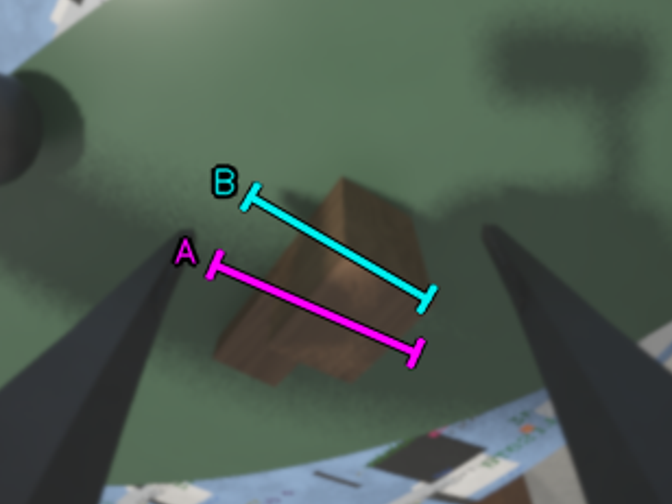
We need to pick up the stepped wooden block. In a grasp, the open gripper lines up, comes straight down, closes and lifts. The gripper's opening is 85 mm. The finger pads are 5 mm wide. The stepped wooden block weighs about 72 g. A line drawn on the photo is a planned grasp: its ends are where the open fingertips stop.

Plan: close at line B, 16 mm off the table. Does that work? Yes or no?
Yes
